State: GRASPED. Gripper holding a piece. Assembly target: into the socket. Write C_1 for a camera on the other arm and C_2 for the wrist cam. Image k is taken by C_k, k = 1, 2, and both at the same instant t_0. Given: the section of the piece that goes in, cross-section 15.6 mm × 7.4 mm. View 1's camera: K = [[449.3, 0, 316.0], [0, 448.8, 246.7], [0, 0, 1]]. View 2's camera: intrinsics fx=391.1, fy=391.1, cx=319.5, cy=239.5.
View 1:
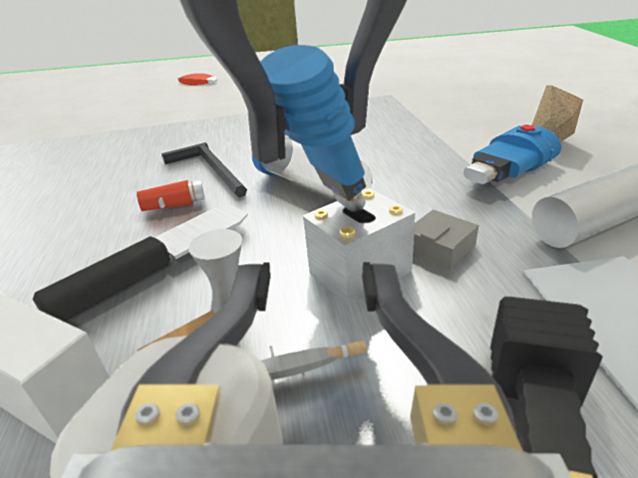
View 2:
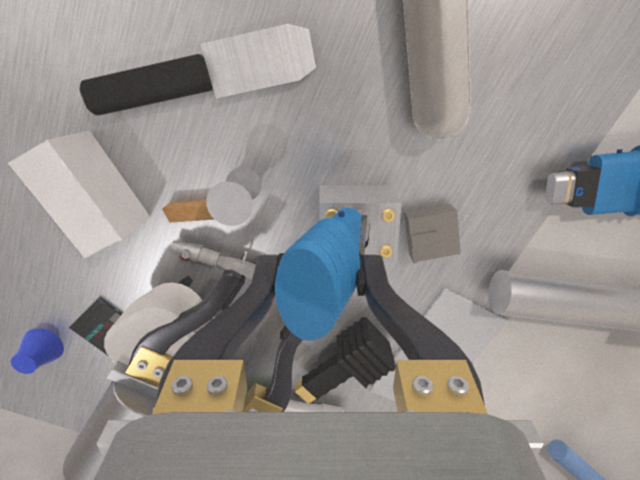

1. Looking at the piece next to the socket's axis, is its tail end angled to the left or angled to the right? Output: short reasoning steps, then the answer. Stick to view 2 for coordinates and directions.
Tip at [361, 225]
50 mm back along its center line: [319, 277]
If it were straight, that would be at [376, 280]
The difference has a component of 54.1 px to the left
At about 3.09 px/mm, that's 54.1 / 3.09 = 17.5 mm
Its tail end leans asin(17.5 / 50) = 20° that way, so its tip points to the right
Final answer: left
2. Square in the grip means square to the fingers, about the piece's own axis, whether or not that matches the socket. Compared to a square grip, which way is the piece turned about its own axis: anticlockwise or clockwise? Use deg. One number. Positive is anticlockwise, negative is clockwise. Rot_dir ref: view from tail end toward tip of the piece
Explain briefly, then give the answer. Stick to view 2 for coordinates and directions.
Across its tip, its midline runs from [353, 224] to [368, 227]
Square in the fingers, that would run from [353, 224] to [369, 226]
So it's rolled about 1° clockwise
Final answer: -1
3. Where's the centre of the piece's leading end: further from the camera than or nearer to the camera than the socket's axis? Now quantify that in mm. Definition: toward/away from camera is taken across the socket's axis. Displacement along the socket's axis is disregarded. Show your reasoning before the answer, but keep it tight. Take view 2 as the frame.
View 2: tip at [361, 225], socket at [359, 233]
View 1: tip at [351, 201], socket at [358, 214]
Let g be the gap along the axis, d the offset away from view 2's camera, and s the offset to the right in view 2
s ≈ 1.6 mm
In view 2 it looks -3.1 mm out along the axis: 0.38 g + 0.92 d - 0.01 s = -3.1
In view 1 it looks 5.2 mm out along the axis: 0.86 g - 0.3 d + 0.42 s = 5.2
Solving: g = 3.6 mm, d = -4.8 mm
Final answer: 4.8 mm nearer
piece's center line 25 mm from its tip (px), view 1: [331, 155]
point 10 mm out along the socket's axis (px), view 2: [361, 242]
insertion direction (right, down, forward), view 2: [0.00, -0.38, 0.92]
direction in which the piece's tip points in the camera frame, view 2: [0.36, -0.37, 0.86]
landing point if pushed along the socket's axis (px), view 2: [360, 223]
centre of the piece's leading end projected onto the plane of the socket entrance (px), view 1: [351, 209]
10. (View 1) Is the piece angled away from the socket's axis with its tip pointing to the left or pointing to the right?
right
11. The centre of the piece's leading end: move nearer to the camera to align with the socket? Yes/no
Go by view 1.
yes
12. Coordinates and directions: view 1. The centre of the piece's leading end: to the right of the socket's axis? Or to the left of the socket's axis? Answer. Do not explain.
left
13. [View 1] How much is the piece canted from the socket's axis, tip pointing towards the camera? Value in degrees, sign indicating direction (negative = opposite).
-14
